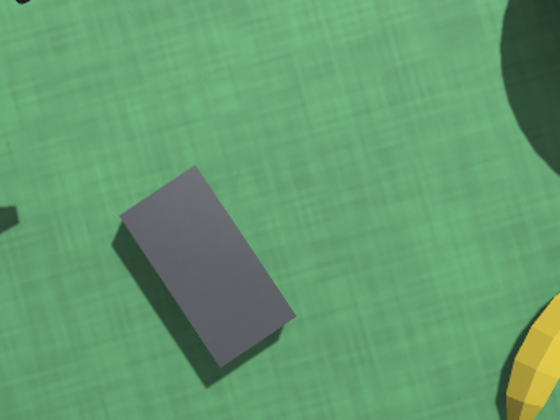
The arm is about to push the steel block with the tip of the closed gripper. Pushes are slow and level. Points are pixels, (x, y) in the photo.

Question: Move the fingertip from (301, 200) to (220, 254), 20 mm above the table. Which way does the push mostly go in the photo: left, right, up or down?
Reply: left

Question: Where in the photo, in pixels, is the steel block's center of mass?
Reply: (207, 263)

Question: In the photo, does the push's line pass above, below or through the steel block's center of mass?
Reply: Through it

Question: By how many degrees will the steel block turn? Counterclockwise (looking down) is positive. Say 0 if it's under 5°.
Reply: 0
